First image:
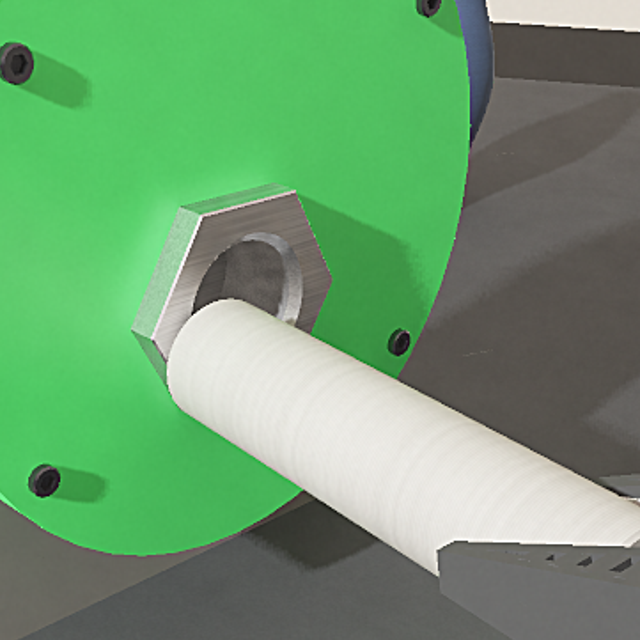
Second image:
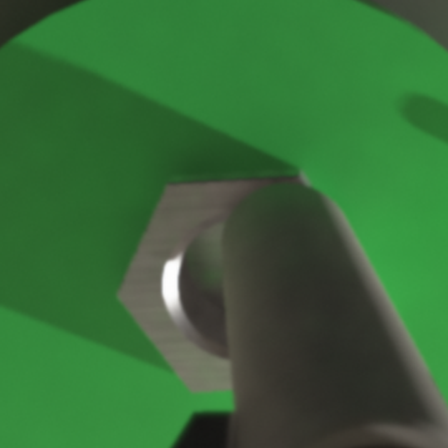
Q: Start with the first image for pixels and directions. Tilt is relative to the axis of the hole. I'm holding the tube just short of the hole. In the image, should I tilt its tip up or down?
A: Down
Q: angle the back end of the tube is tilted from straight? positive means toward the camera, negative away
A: +5°
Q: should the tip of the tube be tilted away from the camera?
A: no
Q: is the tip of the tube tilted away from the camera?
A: yes
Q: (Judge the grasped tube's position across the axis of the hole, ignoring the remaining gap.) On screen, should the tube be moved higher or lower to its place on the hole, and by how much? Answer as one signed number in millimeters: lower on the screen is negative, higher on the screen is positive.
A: +12 mm
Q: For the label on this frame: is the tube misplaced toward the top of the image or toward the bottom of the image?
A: Bottom
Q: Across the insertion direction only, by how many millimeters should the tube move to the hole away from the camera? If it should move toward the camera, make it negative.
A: +3 mm
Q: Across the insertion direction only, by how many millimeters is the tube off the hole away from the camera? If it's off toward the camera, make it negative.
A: -3 mm
